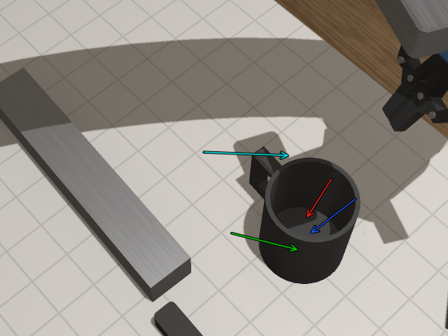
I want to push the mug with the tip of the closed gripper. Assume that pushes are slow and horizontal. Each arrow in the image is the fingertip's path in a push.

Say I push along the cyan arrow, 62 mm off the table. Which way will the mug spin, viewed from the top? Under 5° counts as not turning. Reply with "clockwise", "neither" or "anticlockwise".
clockwise
